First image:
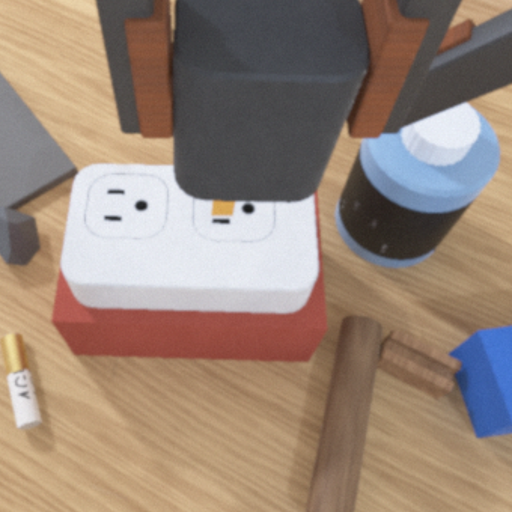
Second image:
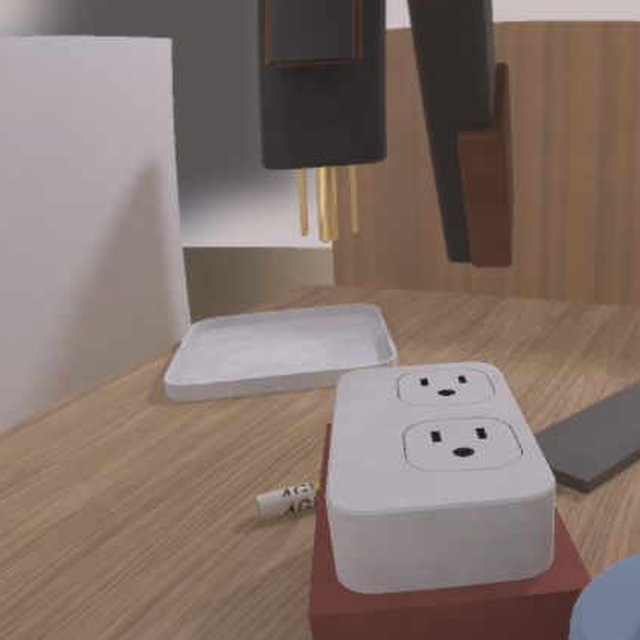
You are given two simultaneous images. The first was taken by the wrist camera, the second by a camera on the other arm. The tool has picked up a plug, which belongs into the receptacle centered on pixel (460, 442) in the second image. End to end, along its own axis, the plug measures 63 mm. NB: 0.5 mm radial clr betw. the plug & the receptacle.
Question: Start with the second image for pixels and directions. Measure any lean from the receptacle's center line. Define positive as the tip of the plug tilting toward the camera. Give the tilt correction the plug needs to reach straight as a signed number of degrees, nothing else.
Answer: 2

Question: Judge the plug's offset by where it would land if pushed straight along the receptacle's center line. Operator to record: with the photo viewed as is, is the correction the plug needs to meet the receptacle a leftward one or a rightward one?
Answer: Rightward

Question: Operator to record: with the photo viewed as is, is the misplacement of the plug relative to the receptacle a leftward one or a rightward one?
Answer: Leftward
